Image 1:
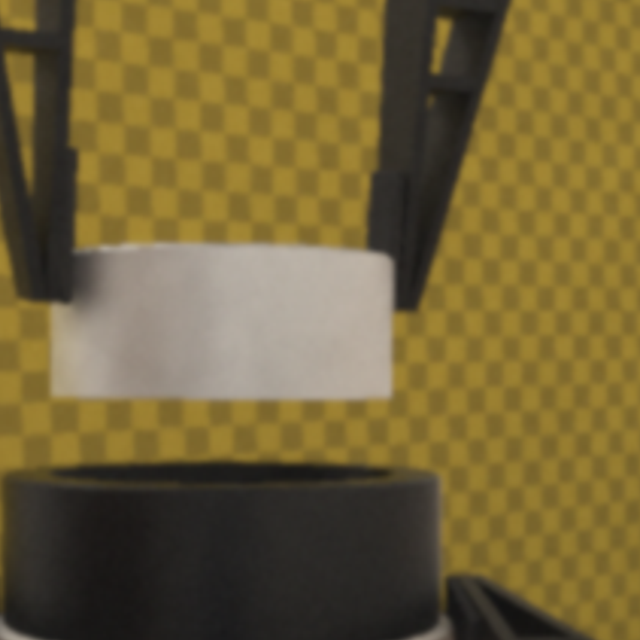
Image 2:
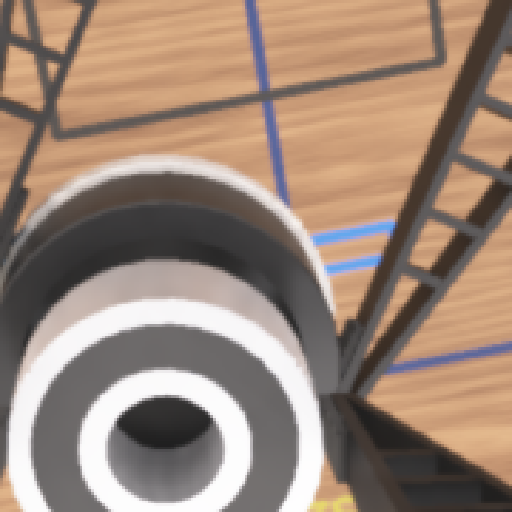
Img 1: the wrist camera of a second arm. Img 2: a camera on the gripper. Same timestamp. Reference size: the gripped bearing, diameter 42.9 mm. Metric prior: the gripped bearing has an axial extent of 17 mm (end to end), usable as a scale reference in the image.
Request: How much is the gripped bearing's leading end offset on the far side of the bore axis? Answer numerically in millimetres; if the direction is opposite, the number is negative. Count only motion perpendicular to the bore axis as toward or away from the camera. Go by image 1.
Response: 0.0
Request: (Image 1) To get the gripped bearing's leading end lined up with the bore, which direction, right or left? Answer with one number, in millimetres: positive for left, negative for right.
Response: 0.0
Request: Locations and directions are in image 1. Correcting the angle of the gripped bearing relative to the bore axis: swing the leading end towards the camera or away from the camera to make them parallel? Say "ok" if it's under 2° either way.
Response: ok
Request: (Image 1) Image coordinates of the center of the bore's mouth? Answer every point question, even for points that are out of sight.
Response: (221, 471)
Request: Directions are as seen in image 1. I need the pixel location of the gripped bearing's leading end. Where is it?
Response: (221, 396)
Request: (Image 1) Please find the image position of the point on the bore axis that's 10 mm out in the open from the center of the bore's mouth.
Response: (221, 392)
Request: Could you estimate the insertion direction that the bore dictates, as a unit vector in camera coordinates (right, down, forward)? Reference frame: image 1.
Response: [0.00, 1.00, 0.02]
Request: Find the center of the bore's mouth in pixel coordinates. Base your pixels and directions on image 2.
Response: (163, 373)
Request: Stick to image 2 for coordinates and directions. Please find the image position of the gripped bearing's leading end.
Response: (164, 399)
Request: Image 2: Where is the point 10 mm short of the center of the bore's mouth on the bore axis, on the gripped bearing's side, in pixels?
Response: (164, 400)
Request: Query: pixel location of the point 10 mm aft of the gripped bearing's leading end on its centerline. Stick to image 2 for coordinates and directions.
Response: (164, 427)
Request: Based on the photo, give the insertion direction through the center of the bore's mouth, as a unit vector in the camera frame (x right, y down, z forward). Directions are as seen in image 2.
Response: [-0.02, -0.28, 0.96]
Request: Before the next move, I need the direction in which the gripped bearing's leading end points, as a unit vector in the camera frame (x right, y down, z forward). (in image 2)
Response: [-0.02, -0.28, 0.96]
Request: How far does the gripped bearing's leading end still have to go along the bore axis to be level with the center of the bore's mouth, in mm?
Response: 9.6 mm
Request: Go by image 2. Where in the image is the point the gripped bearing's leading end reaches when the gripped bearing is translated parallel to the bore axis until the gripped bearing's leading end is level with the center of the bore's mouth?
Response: (163, 373)
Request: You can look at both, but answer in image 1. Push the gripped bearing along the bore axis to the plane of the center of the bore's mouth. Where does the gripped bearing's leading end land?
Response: (221, 471)
